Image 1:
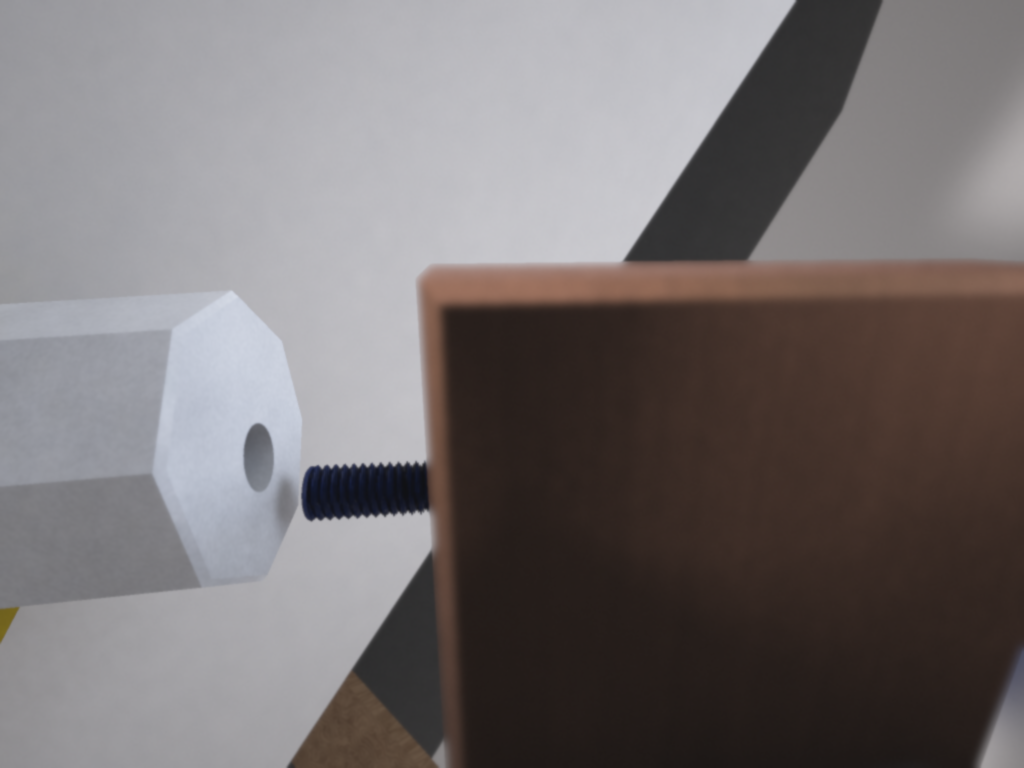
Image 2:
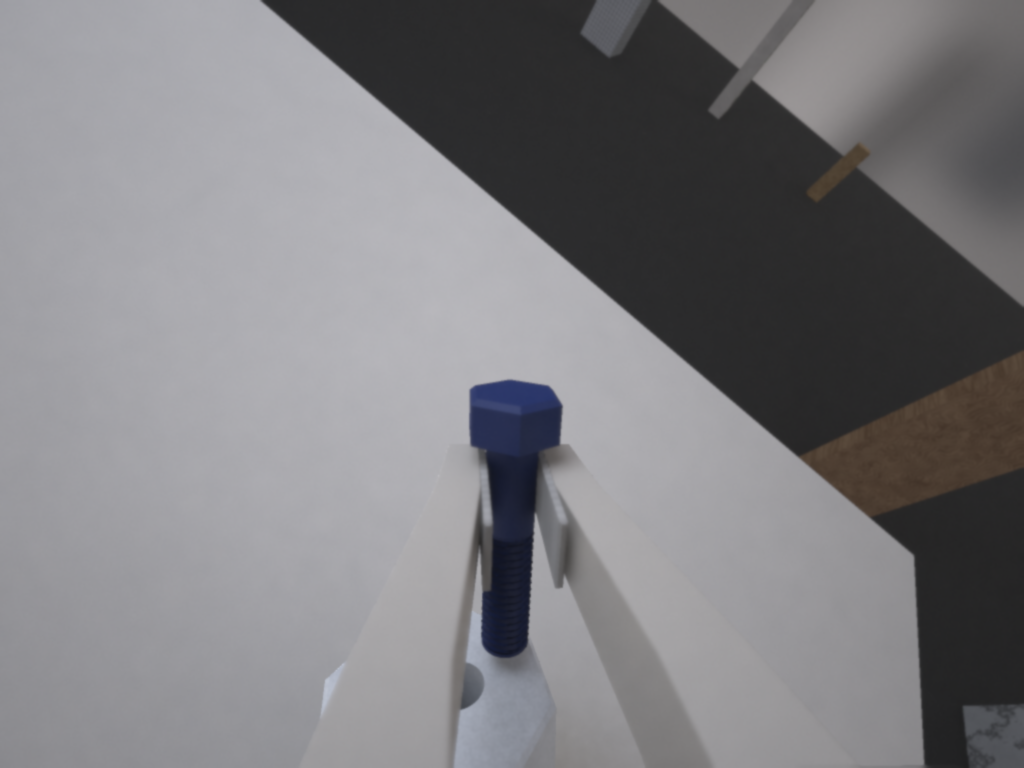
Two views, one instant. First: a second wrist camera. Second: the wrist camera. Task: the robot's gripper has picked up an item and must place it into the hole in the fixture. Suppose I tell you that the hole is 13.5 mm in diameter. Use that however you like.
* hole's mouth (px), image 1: (259,457)
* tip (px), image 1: (309,493)
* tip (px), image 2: (504,640)
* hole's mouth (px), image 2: (456,684)
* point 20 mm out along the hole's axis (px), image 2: (452,615)
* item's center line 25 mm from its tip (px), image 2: (508,553)
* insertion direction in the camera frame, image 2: [0.01, 0.96, 0.29]
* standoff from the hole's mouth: 0.006 m
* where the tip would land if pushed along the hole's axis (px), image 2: (504,658)
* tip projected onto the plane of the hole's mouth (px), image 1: (282,495)
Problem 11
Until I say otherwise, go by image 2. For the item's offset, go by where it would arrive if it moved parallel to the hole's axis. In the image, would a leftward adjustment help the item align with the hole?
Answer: Yes
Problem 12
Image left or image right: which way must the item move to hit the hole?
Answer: Image left
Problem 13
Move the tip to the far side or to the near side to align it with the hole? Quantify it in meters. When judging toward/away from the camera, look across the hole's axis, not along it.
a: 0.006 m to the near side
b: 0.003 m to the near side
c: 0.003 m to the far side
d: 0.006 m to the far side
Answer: a
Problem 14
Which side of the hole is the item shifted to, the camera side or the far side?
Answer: The far side, 6 mm.
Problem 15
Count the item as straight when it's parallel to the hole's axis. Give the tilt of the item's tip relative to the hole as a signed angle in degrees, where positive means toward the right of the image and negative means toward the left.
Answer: -3°
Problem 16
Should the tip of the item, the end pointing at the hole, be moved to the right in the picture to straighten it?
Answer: Yes
